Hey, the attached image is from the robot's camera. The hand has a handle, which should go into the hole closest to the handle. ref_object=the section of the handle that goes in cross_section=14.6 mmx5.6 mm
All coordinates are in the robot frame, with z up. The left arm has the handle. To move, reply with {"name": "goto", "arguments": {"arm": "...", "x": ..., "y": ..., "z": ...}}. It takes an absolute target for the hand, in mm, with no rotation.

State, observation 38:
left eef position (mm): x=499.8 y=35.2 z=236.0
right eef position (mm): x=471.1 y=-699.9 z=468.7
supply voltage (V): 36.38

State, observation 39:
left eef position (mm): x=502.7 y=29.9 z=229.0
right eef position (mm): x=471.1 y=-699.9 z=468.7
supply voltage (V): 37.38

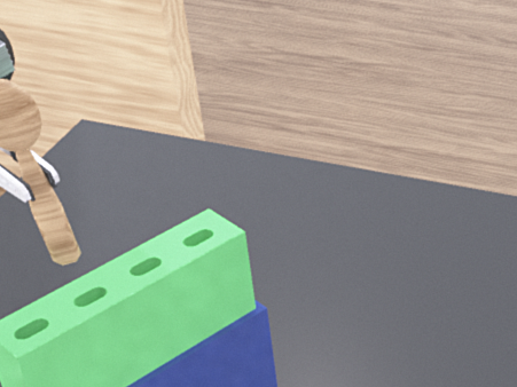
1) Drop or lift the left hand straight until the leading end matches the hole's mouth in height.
{"name": "goto", "arguments": {"arm": "left", "x": 502.7, "y": 29.9, "z": 198.6}}
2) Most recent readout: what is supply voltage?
37.38 V
